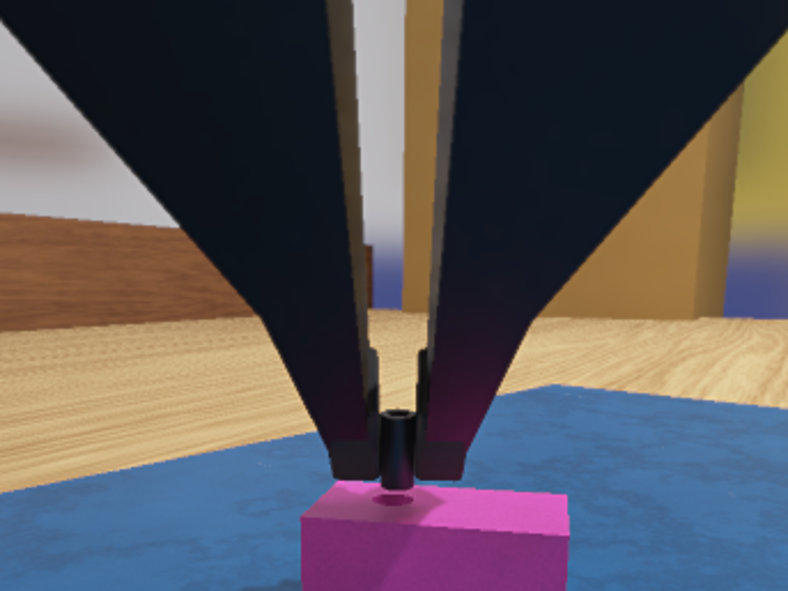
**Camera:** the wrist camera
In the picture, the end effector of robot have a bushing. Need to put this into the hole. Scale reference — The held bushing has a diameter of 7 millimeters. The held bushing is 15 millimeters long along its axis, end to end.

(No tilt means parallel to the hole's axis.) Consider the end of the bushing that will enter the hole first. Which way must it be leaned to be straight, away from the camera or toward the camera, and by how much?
Toward the camera, 6°

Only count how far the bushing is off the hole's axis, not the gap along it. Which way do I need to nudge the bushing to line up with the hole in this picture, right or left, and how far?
Left, 0.8 mm

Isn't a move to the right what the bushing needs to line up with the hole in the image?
No

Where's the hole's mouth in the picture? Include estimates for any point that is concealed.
(392, 499)

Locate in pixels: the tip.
(396, 484)

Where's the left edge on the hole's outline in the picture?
(372, 499)

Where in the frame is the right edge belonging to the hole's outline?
(413, 499)

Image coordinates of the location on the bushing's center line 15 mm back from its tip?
(398, 413)

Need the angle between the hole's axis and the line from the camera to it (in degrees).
73°

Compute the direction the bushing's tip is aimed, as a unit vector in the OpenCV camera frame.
[-0.02, 0.95, 0.31]

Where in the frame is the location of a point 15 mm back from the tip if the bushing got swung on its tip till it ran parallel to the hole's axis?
(397, 411)

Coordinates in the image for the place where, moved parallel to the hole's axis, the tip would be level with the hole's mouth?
(396, 501)

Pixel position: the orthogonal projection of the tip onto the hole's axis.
(393, 483)
